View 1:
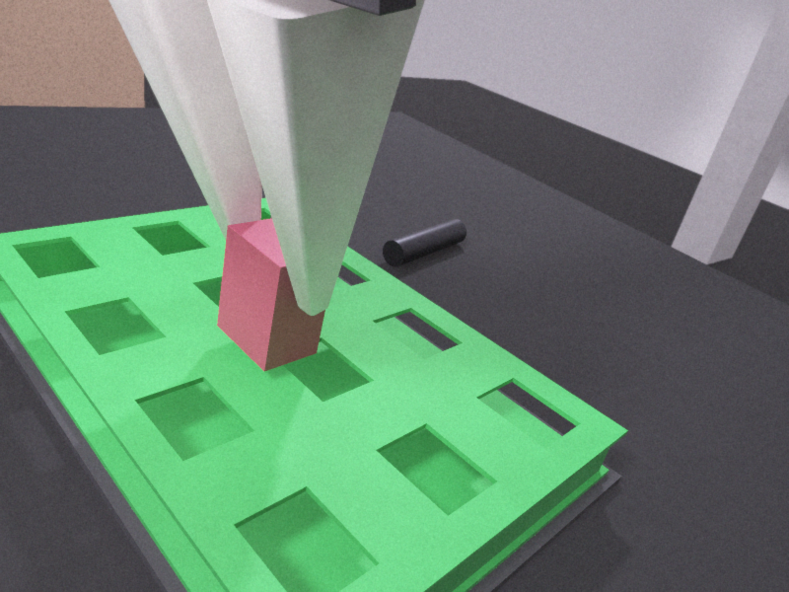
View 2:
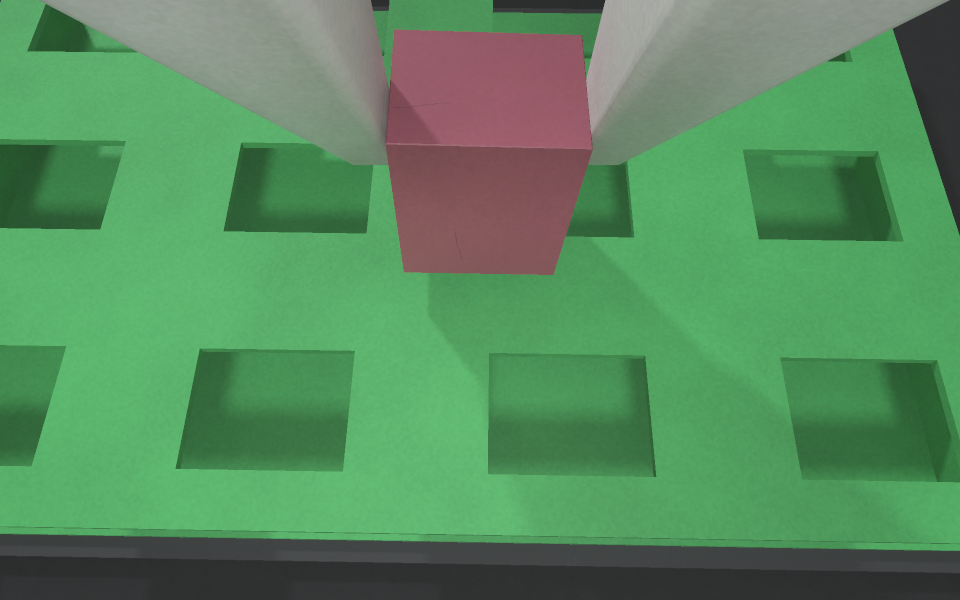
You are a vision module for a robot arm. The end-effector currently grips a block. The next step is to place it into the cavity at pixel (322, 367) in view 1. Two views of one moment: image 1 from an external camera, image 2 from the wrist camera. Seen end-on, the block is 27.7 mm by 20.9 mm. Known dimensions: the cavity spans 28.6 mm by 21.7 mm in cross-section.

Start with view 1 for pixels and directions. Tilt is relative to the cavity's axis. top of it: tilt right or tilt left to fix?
left
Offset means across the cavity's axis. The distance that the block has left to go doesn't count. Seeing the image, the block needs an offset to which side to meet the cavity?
The right
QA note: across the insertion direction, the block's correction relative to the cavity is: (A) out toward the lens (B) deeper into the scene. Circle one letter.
A
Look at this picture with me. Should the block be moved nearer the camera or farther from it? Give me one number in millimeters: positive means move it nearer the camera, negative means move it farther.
+5.3 mm
